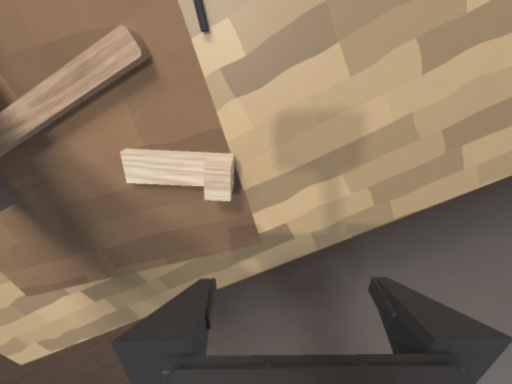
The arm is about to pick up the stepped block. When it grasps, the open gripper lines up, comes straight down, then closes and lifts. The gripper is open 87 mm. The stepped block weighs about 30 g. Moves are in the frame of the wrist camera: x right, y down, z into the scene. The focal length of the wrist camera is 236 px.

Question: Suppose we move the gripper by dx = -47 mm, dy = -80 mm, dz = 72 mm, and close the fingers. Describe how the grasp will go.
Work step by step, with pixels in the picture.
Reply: Open fingertips: (176, 160) and (276, 159)
Their height above the table: 19 mm
Way in: clear.
The fingers overlap it by 18 mm from their tips.
Width at the pads: 21 mm
Once gripped, the pads press on it head-on.
Weight: about 30 g
Center of mass: (193, 171), 28 mm horizontally from the middle of where it's gripped
The pads can hold that.
Answer: It's held firmly, and lifts cleanly.
